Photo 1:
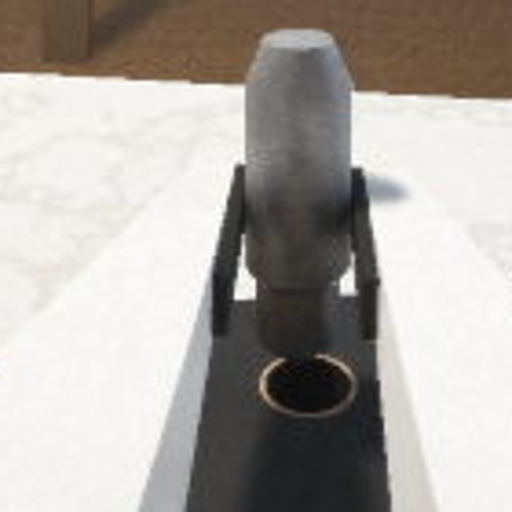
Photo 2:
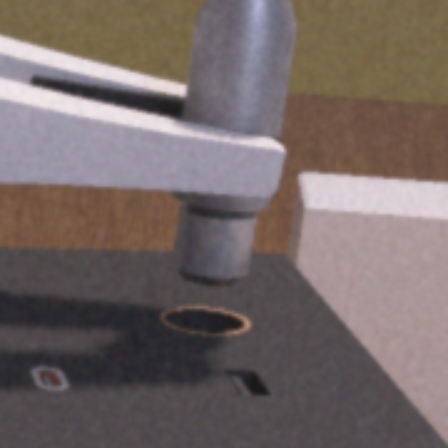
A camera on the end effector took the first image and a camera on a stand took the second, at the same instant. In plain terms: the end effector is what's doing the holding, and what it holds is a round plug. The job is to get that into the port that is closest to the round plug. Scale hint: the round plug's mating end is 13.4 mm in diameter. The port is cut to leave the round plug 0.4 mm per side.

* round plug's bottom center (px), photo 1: [298, 344]
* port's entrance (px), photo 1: [308, 384]
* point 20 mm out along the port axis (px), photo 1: [312, 269]
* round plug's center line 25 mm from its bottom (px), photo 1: [298, 196]
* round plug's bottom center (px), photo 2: [208, 279]
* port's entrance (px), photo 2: [205, 320]
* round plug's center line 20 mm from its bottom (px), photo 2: [225, 164]
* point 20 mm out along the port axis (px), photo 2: [218, 208]
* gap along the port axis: 7.0 mm
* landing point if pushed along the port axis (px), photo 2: [203, 317]
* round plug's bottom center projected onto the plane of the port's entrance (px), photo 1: [296, 384]
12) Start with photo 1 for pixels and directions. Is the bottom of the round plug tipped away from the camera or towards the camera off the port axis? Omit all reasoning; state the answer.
towards
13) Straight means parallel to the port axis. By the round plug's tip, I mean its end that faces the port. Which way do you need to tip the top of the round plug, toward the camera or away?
toward
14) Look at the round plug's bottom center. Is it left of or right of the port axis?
left
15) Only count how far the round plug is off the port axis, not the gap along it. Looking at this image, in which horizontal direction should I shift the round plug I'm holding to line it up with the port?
To the right.
